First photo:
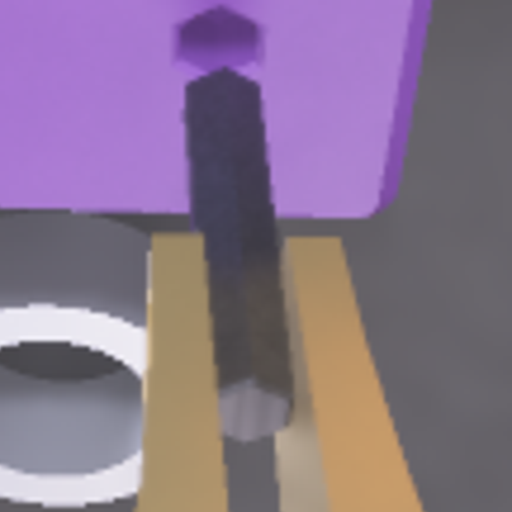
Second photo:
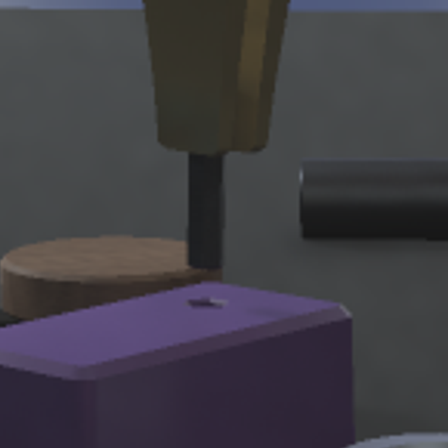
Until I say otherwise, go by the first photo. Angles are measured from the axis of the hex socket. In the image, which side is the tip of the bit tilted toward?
Left
